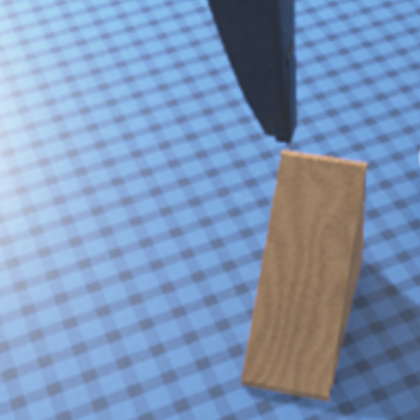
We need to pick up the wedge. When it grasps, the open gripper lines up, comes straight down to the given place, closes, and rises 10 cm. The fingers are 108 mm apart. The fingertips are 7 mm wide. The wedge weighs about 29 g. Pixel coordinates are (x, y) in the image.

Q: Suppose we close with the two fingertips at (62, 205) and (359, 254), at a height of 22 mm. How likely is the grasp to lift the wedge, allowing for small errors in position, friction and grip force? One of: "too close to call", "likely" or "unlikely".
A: too close to call
